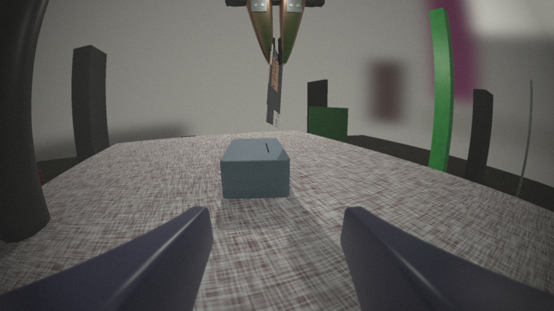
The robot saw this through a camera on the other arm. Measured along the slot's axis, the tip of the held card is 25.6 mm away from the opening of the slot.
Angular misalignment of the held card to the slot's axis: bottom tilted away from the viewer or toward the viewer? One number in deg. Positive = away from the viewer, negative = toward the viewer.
-12
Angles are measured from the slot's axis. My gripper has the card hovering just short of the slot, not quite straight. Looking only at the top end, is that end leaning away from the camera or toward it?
Away from the camera.
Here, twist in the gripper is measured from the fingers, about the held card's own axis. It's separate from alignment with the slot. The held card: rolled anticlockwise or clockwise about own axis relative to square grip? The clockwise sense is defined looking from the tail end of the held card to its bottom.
Clockwise
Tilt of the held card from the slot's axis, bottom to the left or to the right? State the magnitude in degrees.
4° left
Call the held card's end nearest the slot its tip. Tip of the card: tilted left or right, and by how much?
Left by 4°
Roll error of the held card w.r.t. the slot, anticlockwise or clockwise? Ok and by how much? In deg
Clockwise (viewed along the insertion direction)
20° clockwise
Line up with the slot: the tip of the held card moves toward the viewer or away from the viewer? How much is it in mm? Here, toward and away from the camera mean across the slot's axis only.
Hard to tell from this view: somewhere between 14 mm toward and 11 mm away. I'd look again from closer, or from another side.
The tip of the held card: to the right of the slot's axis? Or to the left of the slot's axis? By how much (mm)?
7 mm right
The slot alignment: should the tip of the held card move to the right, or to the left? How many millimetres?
7 mm left
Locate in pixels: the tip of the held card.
(273, 125)
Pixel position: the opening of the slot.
(267, 147)
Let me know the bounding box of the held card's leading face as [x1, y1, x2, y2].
[265, 121, 278, 128]
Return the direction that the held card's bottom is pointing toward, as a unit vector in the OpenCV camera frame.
[-0.06, 1.00, 0.01]
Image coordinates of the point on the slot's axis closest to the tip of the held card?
(267, 124)
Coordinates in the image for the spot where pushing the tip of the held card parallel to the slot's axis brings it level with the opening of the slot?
(273, 148)
